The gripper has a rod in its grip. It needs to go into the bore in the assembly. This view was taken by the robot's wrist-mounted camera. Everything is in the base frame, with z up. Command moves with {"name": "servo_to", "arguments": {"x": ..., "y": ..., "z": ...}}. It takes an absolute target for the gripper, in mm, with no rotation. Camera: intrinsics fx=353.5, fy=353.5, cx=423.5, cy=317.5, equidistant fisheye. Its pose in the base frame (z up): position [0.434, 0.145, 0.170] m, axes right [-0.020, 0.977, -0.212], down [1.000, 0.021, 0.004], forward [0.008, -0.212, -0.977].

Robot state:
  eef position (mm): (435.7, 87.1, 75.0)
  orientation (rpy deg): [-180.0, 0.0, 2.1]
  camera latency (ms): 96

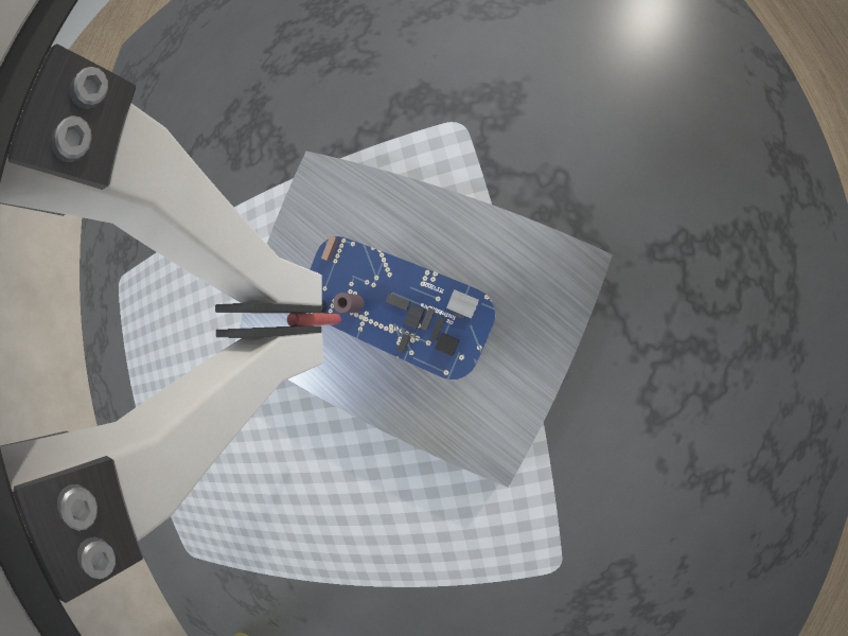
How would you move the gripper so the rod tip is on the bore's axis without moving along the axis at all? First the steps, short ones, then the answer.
Now at (435.7, 87.1, 75.0)
Move by (-6.4, -0.3, 0.0)
x: 435.7 - 6.4 = 429.3
y: 87.1 - 0.3 = 86.8
z: 75.0 + 0.0 = 75.0
=> {"name": "servo_to", "arguments": {"x": 429.3, "y": 86.8, "z": 75.0}}
